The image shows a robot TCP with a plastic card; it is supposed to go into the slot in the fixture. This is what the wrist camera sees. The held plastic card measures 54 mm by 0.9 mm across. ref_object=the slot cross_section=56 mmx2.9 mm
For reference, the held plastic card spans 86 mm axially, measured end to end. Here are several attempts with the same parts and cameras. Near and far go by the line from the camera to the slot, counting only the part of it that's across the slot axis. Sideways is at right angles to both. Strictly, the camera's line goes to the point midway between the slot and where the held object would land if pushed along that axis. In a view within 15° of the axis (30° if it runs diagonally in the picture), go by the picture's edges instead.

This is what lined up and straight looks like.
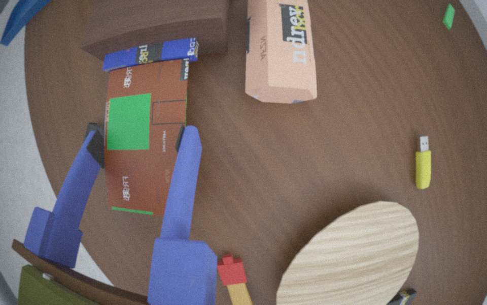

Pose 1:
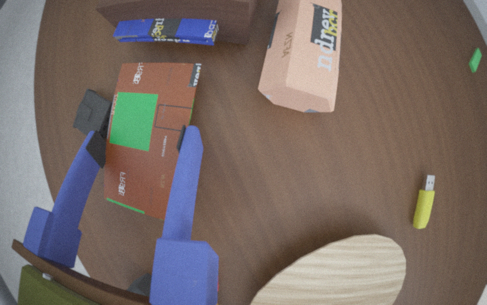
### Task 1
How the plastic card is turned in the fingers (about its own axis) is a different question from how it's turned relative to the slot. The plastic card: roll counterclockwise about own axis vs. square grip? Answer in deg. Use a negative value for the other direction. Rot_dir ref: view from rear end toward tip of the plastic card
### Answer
4
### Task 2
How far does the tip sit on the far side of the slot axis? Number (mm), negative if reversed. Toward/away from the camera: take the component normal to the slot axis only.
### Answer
7.8
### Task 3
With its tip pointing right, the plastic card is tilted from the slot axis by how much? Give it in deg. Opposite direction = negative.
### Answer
-3
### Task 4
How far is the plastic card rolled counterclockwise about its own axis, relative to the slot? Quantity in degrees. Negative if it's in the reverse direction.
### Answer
4
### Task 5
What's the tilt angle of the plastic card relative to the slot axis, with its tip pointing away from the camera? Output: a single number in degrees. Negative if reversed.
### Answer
-1
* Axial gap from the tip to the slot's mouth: 11.2 mm

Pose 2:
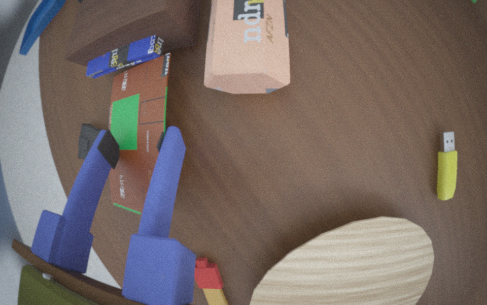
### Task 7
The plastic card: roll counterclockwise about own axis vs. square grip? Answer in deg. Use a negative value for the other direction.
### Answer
21
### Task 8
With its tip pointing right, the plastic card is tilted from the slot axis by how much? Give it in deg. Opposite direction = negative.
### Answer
2
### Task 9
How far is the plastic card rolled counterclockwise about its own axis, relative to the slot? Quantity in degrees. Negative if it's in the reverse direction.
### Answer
10
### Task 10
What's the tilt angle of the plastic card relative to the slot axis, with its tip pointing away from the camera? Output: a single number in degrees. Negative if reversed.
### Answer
2
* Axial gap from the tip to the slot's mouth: 0.8 mm
